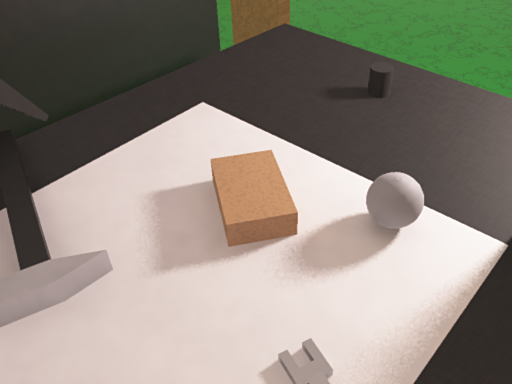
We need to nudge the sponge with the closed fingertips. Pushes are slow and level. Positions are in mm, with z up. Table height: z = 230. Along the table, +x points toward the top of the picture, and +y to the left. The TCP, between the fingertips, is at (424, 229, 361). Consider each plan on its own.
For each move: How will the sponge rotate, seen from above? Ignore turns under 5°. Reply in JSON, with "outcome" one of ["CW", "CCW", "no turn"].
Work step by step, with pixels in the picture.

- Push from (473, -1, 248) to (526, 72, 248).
Center of mass: (251, 194)
Path: (315, 180) to (245, 152)
Looking along the push, its line passes 52 mm right of the center of mass.
Pushing on the right turns it counterclockwise.
Answer: {"outcome": "CCW"}

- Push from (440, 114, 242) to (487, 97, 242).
Center of mass: (251, 194)
Path: (201, 208) to (221, 178)
Looking along the push, its line passes 41 mm left of the center of mass.
Pushing on the left turns it clockwise.
Answer: {"outcome": "CW"}
